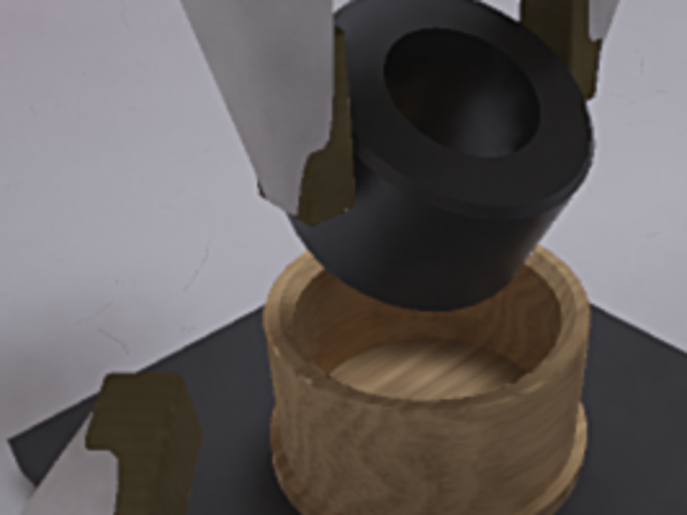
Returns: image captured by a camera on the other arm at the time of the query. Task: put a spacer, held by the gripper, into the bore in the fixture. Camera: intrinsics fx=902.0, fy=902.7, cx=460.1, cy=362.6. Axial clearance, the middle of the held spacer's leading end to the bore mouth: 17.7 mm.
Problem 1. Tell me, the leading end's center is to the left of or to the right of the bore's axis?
left
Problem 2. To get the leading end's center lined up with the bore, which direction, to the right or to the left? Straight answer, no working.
right
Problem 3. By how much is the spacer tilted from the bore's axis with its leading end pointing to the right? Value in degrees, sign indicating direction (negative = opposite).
-19
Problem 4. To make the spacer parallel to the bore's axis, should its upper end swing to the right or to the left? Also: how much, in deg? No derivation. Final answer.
19° left
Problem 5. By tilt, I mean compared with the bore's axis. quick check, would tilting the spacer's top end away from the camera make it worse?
no
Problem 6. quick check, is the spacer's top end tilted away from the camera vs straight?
no
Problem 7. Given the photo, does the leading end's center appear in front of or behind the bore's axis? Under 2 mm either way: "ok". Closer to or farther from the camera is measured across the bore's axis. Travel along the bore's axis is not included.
ok
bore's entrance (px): (428, 300)
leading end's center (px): (409, 199)
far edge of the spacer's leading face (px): (423, 107)
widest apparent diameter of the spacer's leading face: 262 px
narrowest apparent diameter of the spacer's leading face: 194 px
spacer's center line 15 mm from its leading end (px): (443, 131)
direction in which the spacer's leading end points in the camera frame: [-0.35, 0.46, 0.82]
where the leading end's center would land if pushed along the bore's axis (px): (412, 297)
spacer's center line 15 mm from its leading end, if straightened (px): (407, 103)
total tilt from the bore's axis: 28°
